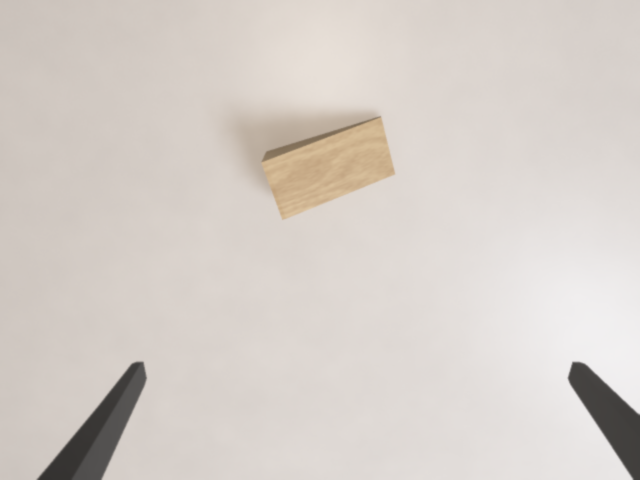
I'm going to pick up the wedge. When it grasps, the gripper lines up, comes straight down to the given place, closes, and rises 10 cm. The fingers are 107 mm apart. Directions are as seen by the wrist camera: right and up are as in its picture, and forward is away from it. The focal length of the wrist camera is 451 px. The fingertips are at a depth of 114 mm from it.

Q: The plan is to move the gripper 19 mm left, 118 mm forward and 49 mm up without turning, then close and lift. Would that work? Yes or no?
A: No

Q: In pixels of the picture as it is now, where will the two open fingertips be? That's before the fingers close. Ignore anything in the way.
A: [197, 207] and [406, 207]

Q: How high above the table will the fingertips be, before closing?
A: 15 mm
